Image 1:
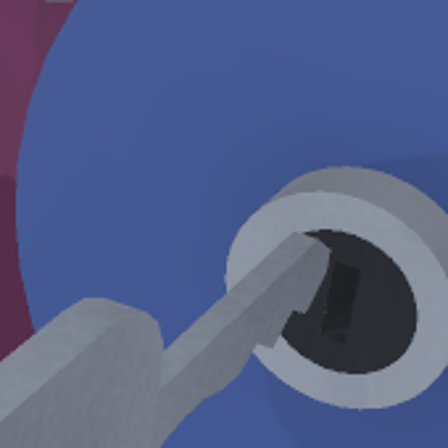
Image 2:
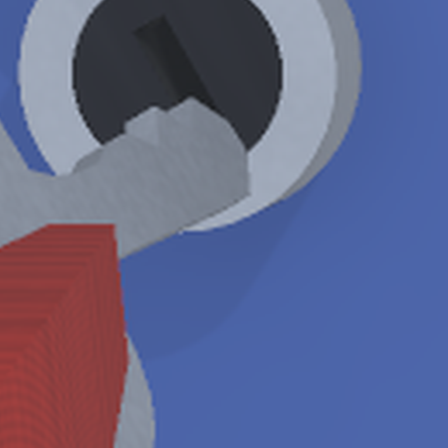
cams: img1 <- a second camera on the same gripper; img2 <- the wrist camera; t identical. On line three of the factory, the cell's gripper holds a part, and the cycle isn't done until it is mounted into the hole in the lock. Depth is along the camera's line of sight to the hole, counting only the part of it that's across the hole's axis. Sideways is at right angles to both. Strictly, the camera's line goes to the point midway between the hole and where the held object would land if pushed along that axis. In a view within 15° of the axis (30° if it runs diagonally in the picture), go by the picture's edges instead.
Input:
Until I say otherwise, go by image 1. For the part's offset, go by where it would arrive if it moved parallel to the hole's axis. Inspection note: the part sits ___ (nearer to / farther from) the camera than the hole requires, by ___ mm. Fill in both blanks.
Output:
Nearer to, 4.1 mm

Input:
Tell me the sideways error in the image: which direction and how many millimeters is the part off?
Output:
Left, 3.8 mm
